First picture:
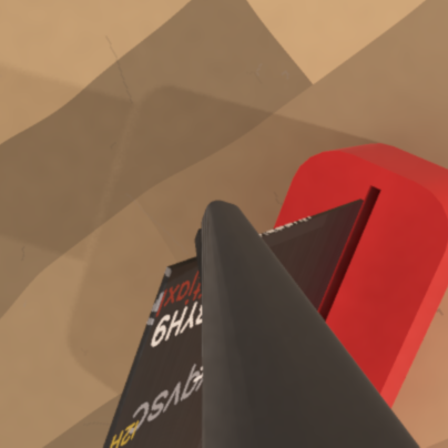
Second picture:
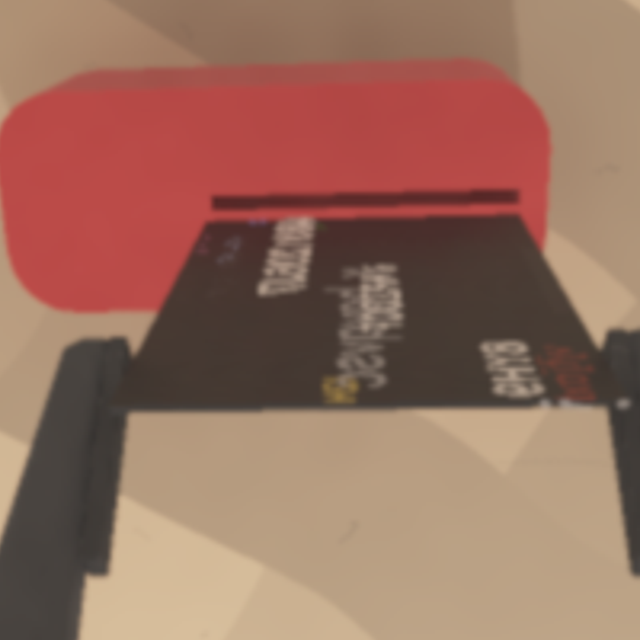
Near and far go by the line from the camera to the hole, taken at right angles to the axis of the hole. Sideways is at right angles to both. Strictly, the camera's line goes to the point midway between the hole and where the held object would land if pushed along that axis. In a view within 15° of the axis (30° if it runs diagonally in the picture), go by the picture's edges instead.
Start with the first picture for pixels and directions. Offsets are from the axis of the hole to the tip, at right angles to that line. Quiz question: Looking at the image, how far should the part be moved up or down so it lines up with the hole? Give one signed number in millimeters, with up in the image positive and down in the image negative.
+1.0 mm

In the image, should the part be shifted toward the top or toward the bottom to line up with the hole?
Toward the top
